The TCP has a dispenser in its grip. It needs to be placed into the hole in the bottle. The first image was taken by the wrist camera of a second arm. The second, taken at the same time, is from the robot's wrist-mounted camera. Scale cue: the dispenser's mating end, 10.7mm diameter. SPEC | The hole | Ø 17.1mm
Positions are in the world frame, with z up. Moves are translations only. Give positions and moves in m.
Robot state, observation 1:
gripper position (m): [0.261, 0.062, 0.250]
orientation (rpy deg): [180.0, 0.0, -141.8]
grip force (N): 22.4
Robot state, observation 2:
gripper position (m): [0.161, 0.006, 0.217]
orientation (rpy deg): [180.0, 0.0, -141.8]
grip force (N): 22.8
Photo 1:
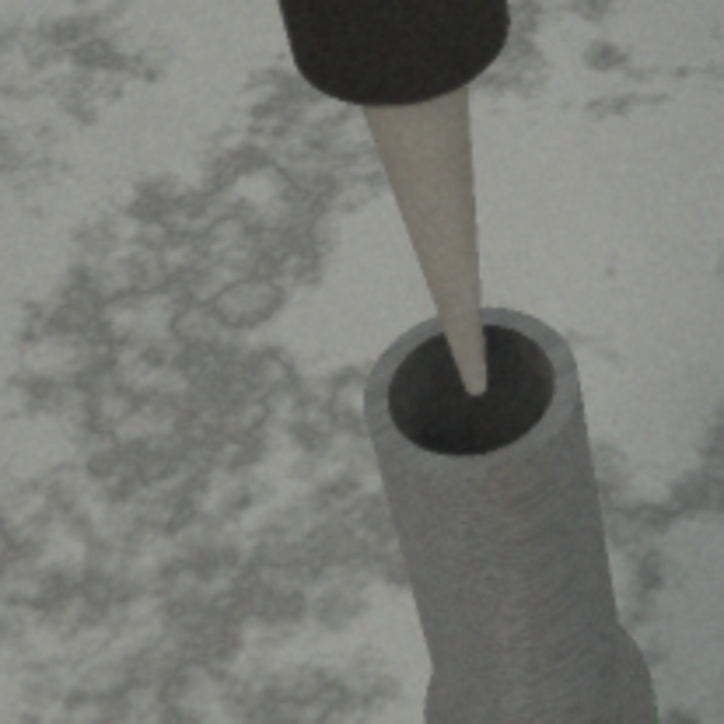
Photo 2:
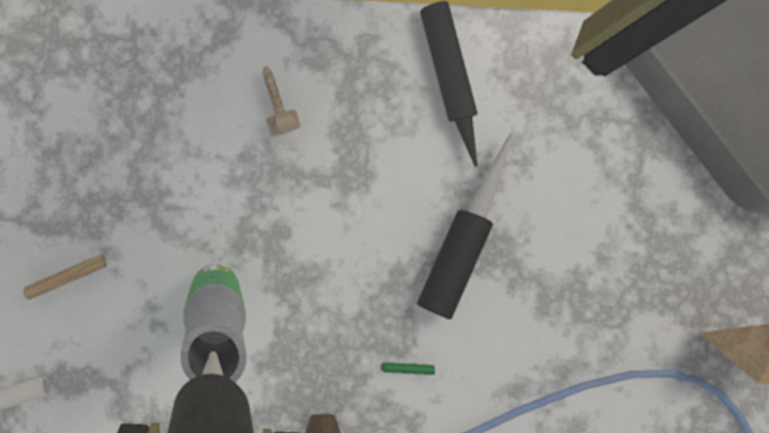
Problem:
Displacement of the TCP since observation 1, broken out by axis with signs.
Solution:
[-0.100, -0.056, -0.033]
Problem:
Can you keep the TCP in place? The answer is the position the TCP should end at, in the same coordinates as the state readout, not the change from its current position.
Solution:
[0.161, 0.006, 0.217]
